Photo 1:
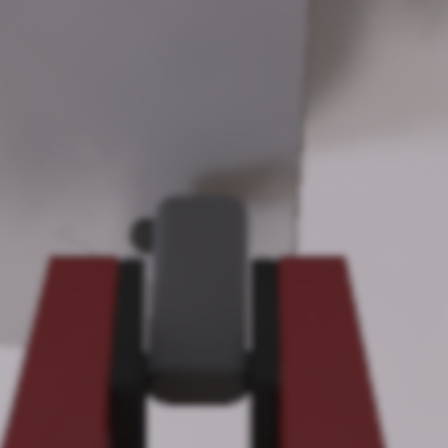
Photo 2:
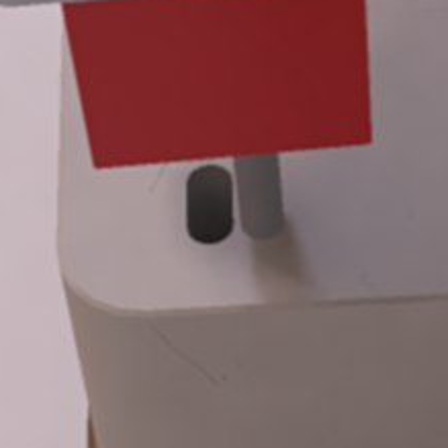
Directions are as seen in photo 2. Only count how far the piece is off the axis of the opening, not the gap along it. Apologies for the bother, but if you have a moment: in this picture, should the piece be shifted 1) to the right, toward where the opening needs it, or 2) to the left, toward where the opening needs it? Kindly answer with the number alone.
2

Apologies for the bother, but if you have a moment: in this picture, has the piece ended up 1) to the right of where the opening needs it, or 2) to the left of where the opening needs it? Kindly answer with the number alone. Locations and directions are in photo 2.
1

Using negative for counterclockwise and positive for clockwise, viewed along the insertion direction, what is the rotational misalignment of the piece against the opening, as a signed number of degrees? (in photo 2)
-2°

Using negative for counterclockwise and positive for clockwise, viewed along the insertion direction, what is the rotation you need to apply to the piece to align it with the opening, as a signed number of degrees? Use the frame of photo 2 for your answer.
+2°

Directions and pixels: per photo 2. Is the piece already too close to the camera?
Yes

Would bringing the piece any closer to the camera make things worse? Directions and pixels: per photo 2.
Yes
